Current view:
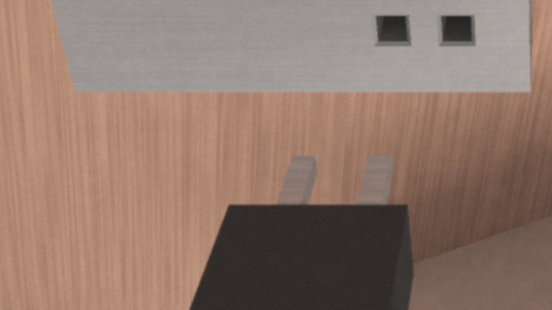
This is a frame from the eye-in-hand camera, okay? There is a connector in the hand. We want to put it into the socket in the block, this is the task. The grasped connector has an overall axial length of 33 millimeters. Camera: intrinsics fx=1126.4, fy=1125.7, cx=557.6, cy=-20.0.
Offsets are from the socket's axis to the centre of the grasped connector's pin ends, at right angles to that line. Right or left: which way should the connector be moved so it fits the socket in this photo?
right
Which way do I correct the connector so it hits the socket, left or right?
right
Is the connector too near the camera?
No
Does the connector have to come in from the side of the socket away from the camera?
Yes
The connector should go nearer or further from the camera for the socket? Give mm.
Nearer, 3 mm.
